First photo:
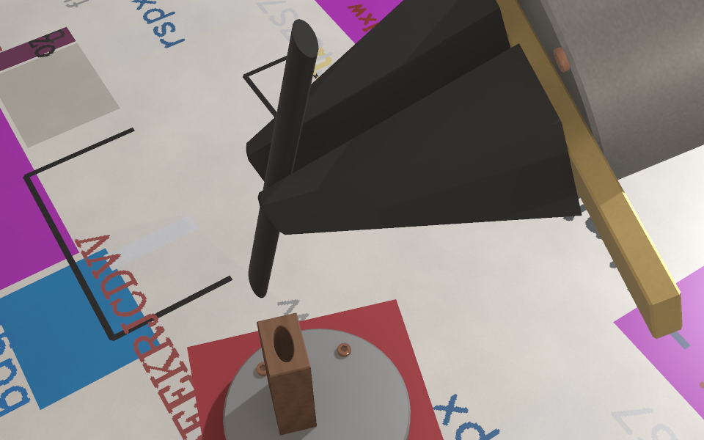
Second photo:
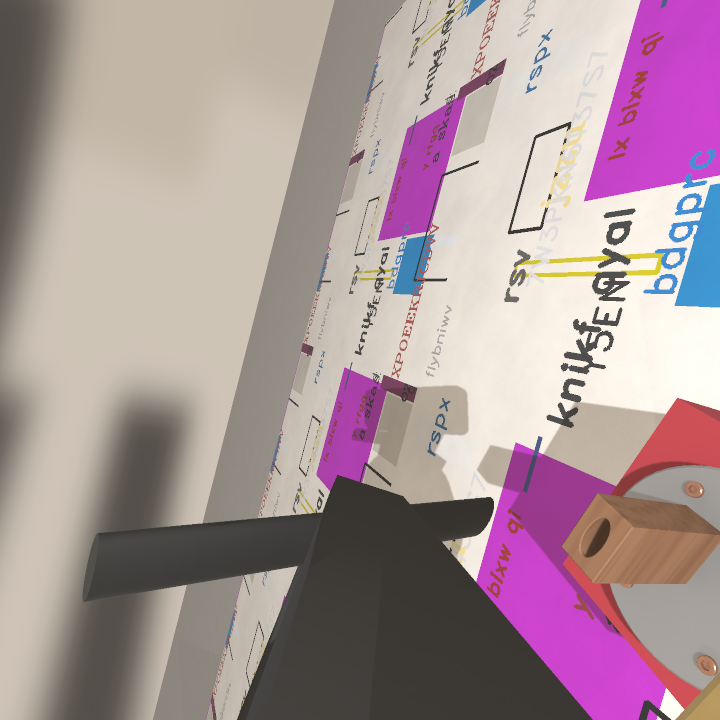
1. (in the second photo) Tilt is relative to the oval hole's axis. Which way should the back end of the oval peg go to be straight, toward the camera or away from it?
Away from the camera, by 10°.

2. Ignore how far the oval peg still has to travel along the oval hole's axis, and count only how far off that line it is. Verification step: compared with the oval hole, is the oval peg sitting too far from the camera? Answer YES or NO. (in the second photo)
YES

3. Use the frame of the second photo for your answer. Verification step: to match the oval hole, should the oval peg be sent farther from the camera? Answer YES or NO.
NO

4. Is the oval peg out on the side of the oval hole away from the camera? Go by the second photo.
Yes

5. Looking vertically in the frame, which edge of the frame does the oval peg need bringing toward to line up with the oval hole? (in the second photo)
The bottom edge

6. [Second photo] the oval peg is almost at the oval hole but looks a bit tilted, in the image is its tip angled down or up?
its tip is angled up.
